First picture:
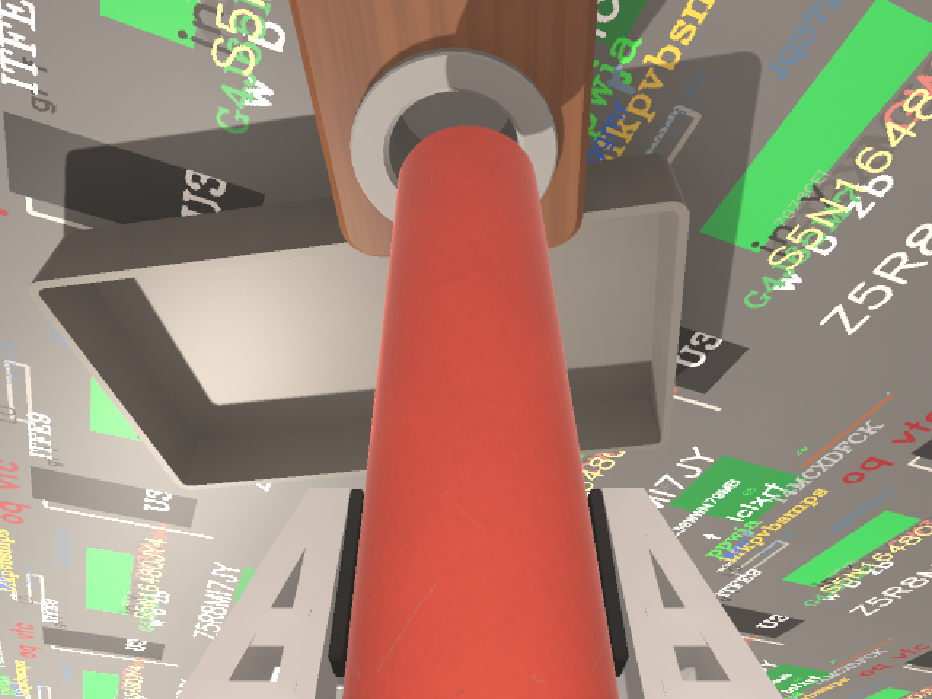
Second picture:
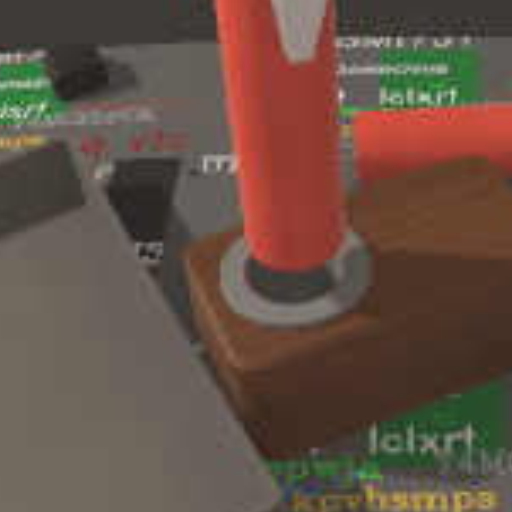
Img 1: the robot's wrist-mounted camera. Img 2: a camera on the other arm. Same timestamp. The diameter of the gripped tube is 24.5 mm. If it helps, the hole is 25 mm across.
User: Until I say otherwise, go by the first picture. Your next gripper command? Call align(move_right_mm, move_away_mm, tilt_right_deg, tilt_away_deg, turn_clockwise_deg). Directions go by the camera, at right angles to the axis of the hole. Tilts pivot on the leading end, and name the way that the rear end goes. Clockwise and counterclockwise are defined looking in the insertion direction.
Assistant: align(-2.5, 0.7, -1, 0, 0)
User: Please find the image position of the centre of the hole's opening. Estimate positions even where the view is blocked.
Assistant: (454, 157)
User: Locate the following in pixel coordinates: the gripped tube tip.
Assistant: (467, 190)
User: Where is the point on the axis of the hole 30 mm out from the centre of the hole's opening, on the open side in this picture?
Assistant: (451, 252)
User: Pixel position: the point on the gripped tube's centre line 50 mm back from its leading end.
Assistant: (472, 406)
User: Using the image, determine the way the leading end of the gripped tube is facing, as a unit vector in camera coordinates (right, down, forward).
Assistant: [-0.01, -0.70, 0.71]
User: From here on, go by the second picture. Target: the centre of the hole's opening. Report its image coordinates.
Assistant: (295, 266)
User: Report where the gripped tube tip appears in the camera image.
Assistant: (296, 235)
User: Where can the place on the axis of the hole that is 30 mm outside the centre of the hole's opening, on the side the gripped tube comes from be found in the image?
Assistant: (285, 177)
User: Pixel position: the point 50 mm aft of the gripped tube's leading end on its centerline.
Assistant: (280, 69)
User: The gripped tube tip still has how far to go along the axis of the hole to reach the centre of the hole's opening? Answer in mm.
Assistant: 12.8 mm
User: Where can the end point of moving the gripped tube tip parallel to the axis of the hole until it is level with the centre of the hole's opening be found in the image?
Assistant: (300, 272)
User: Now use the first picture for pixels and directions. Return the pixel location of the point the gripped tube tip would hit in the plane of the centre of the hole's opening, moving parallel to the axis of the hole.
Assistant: (467, 154)
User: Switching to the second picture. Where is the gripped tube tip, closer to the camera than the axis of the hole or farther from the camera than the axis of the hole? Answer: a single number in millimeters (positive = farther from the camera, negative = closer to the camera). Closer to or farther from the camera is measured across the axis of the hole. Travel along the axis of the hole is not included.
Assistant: -2.3
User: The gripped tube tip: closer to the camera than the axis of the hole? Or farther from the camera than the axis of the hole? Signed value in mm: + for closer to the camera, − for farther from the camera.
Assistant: 2.3
